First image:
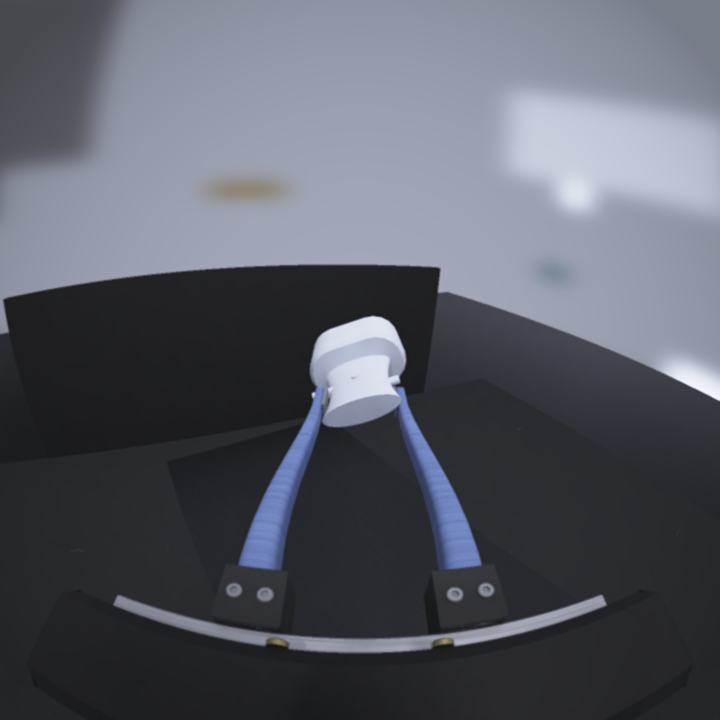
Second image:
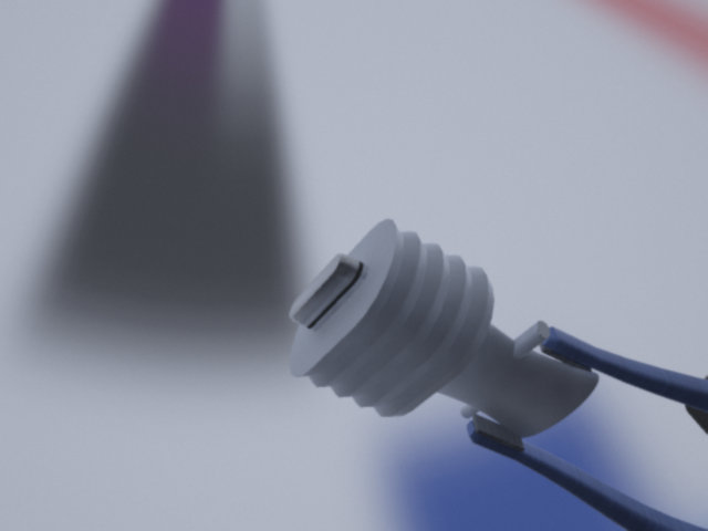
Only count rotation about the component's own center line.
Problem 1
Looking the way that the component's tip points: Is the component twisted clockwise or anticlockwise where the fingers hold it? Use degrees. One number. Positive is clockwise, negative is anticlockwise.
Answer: -19
